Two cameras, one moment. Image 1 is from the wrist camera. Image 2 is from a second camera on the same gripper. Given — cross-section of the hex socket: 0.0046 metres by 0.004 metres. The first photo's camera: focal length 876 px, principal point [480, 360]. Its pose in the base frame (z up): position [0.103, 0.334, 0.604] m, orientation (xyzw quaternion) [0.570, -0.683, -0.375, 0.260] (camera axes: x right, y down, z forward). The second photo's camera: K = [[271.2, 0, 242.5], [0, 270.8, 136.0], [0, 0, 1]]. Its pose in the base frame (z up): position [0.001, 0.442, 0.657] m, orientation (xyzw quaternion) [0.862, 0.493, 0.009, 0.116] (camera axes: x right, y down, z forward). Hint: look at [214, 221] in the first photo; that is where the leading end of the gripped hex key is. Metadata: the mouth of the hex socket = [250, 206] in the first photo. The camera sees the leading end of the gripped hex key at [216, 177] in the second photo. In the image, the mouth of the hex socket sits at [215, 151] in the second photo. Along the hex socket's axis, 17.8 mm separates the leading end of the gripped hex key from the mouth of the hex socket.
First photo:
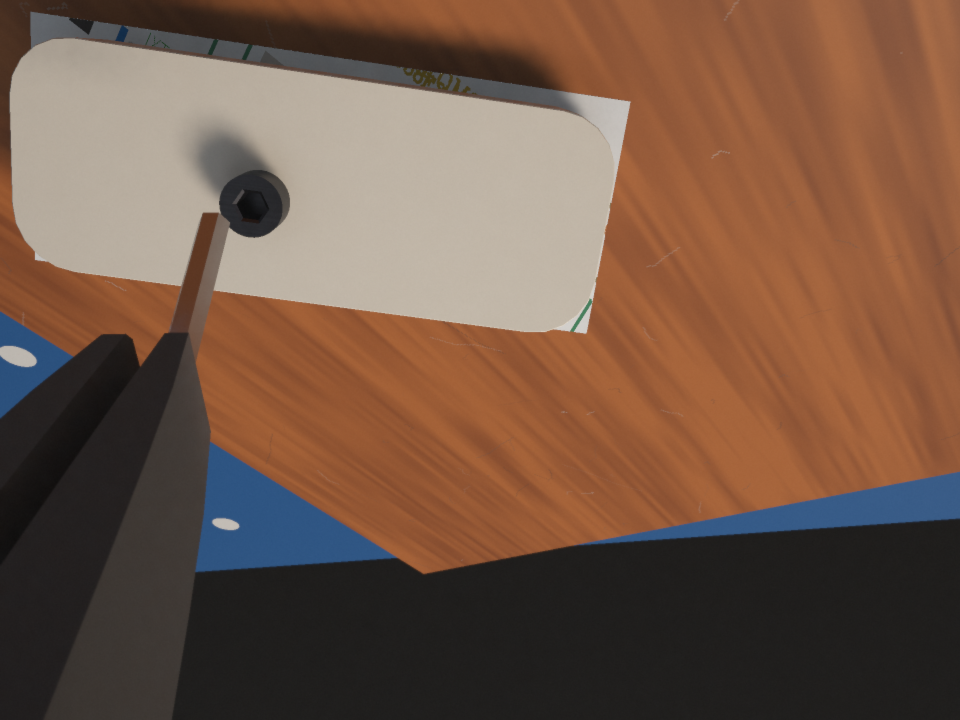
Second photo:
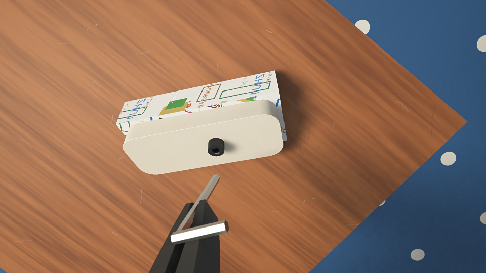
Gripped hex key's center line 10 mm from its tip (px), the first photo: [200, 277]
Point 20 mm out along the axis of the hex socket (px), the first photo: [214, 230]
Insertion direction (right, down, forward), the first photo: [-0.01, -0.32, 0.95]
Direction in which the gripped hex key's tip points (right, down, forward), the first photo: [0.00, -0.79, 0.61]
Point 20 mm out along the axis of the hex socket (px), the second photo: [214, 180]
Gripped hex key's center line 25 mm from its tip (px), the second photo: [202, 200]
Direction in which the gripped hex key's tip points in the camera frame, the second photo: [0.16, -0.26, 0.95]
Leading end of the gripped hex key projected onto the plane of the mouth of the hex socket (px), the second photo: [217, 151]
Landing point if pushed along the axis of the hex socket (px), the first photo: [246, 201]

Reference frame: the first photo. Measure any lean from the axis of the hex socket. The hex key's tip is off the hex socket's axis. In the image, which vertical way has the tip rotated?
Up

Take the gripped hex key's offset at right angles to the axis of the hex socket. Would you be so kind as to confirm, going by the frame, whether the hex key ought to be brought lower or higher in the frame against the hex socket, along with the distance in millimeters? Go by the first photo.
Lower, 0.8 mm

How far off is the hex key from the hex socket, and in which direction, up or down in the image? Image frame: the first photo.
0.8 mm up

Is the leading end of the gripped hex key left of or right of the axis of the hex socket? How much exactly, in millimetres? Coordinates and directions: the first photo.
0.5 mm left

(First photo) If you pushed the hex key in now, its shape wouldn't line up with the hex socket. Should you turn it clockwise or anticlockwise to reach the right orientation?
Turn it clockwise.

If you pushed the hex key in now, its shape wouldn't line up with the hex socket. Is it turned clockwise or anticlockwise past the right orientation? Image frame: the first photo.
It's turned anticlockwise past it.
